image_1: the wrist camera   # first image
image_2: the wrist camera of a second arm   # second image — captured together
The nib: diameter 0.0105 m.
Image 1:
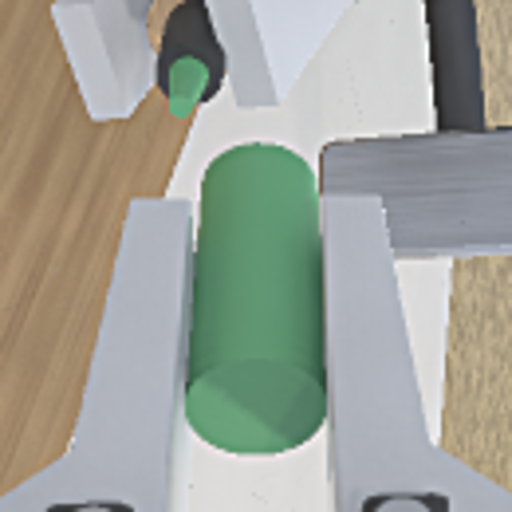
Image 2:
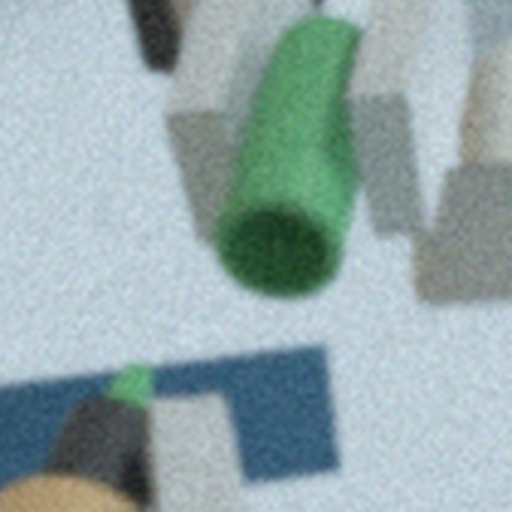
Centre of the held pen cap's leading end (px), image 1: [259, 188]
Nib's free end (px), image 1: [180, 107]
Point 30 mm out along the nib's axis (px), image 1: [148, 229]
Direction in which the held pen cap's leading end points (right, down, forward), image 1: [-0.04, -0.63, 0.77]
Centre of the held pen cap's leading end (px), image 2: [276, 252]
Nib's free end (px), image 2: [136, 374]
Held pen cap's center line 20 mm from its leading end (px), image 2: [307, 140]
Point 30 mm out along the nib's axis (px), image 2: [194, 216]
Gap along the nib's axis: 18.3 mm
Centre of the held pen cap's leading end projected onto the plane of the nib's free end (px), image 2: [248, 355]
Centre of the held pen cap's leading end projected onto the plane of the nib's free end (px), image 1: [268, 118]
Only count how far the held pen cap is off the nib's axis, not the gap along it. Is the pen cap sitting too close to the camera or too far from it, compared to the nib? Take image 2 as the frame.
Too close
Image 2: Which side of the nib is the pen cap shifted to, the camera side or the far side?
The camera side, 6.3 mm.
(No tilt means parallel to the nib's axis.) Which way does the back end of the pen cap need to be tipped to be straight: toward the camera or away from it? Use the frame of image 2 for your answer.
The back end needs to be tipped away from the camera.
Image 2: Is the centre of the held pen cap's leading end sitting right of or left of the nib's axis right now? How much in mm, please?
9.7 mm right
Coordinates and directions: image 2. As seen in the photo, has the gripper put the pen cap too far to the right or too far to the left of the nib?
It has put it too far to the right.
